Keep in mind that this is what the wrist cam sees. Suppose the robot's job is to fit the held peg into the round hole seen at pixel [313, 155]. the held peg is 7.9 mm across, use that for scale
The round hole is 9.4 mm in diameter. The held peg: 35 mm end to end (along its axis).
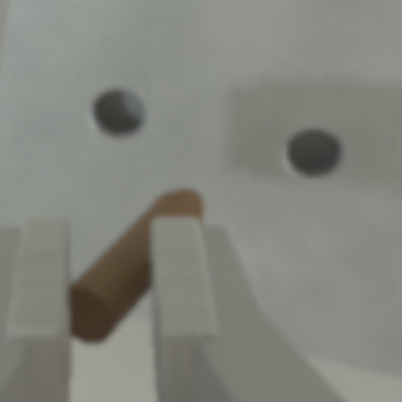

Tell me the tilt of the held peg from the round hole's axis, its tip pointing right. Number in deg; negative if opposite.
+19
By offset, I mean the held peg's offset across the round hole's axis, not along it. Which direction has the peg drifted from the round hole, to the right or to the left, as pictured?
It has drifted to the left.
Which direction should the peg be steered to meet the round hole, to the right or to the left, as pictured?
It should be steered to the right.
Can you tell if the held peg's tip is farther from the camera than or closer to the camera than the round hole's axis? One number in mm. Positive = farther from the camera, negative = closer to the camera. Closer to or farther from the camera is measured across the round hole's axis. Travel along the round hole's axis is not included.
-7.2
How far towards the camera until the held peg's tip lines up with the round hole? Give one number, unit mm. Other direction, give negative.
-7.2
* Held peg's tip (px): (189, 203)
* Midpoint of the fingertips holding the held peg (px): (111, 276)
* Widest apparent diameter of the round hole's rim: 54 px
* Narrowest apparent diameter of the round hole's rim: 49 px
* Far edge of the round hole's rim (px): (313, 180)
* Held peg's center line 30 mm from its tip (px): (101, 298)
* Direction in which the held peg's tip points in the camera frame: [0.48, -0.29, 0.83]
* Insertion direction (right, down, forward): [0.17, -0.31, 0.94]
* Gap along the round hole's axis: 34.4 mm
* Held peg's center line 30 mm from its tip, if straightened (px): (177, 308)
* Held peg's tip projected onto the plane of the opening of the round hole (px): (198, 118)
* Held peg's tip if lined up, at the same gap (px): (326, 248)
